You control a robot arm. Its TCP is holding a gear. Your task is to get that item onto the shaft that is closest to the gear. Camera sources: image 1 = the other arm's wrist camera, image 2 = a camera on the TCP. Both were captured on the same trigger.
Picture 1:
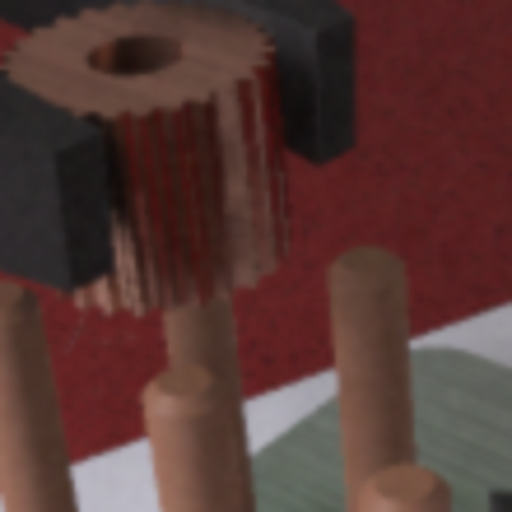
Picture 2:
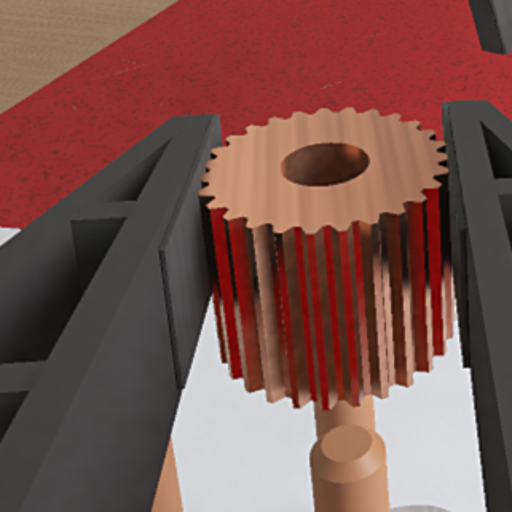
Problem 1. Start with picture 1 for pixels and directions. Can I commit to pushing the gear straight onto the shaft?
Yes. It's lined up and straight, so guide it straight on.
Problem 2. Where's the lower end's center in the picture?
[163, 245]
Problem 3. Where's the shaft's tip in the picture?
[183, 380]
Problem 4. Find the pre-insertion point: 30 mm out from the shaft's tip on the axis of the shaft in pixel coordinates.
[146, 121]
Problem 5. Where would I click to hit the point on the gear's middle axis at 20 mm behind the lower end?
[136, 59]
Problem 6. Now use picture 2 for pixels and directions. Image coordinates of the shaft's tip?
[346, 442]
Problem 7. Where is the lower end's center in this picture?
[338, 326]
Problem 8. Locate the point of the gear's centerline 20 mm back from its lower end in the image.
[325, 167]
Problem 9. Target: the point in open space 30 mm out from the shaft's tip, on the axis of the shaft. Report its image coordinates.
[328, 221]
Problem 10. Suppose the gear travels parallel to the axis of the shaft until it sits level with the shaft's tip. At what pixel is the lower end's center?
[347, 442]
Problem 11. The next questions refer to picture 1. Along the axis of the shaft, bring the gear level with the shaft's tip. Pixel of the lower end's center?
[182, 381]
